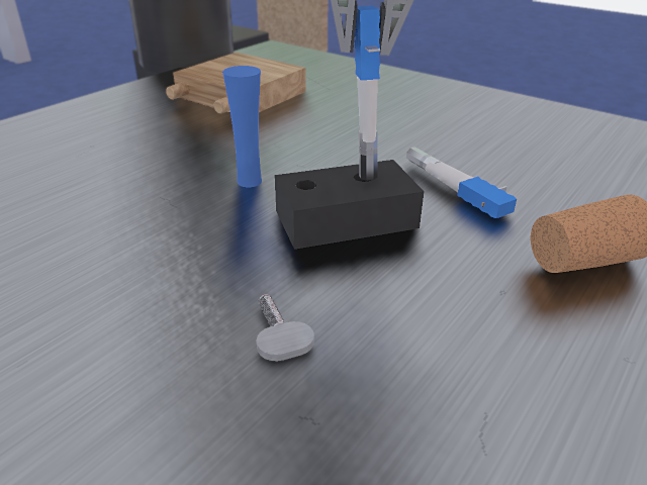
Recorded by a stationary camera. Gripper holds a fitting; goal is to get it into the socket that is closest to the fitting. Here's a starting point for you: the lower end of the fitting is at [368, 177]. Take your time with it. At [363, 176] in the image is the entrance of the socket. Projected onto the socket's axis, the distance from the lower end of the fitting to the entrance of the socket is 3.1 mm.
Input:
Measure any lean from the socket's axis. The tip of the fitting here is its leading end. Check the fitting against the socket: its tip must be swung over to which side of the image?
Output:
Left
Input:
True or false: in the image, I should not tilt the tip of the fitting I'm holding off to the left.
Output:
False
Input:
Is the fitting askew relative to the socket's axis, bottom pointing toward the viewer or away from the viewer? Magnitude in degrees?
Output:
Toward, 4°
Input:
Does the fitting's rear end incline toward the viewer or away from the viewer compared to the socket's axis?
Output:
Away
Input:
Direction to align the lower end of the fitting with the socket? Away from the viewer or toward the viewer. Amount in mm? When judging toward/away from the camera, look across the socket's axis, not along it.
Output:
Away, 6 mm
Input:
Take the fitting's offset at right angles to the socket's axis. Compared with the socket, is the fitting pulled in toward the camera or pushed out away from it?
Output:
Pulled in
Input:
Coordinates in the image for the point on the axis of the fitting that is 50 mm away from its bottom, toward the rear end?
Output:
[367, 49]
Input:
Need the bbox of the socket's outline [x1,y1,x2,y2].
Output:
[353, 172, 373, 181]
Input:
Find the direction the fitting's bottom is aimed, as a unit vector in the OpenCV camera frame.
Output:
[0.05, 0.87, 0.49]
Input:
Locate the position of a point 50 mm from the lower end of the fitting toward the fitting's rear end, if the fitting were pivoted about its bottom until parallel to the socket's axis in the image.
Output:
[376, 51]
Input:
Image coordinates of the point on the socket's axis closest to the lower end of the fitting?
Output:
[363, 170]
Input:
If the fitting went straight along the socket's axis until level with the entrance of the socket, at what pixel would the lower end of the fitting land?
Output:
[368, 183]
